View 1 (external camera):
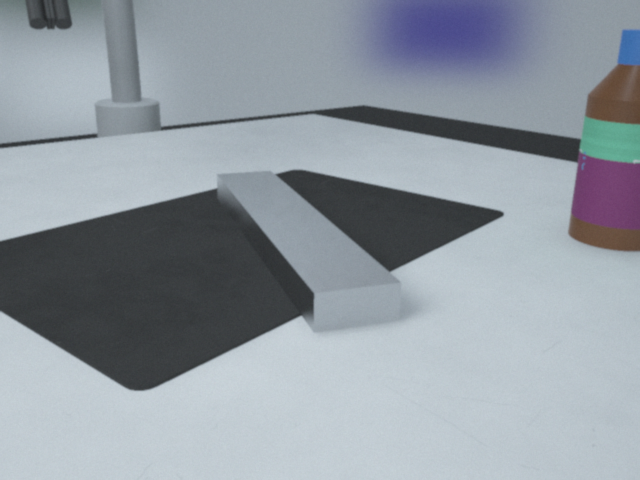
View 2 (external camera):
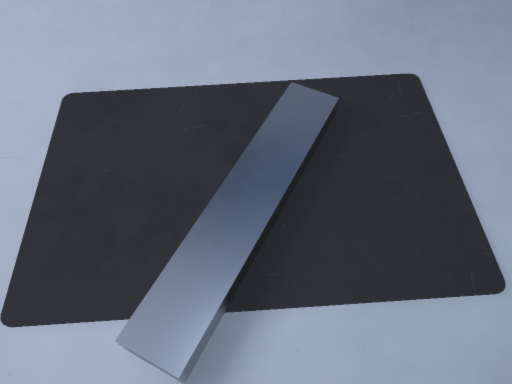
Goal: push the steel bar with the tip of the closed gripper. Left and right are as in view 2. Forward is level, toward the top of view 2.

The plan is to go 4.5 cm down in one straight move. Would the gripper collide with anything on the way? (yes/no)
no
